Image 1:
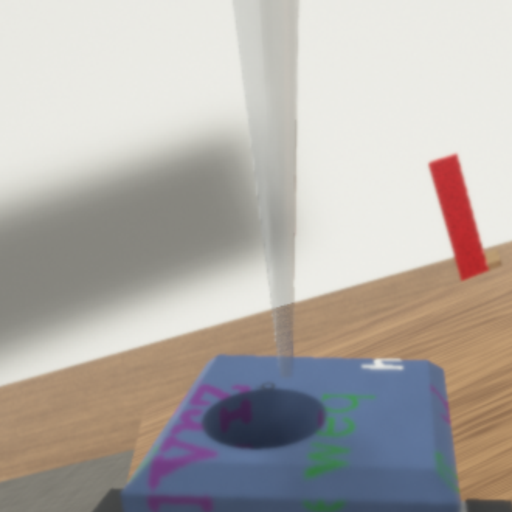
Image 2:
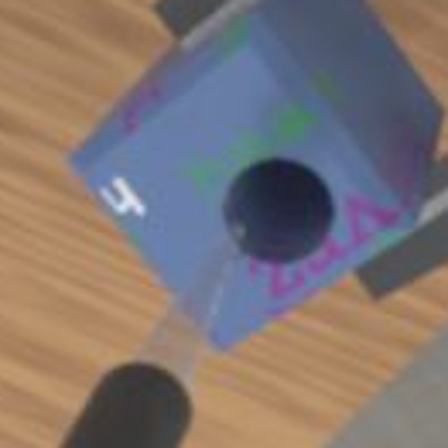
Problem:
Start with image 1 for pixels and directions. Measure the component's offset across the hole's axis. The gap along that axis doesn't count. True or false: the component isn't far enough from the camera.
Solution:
False

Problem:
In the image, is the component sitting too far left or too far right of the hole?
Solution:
Right

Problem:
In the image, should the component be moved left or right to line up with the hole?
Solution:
Left

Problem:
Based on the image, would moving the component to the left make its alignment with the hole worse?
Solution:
No
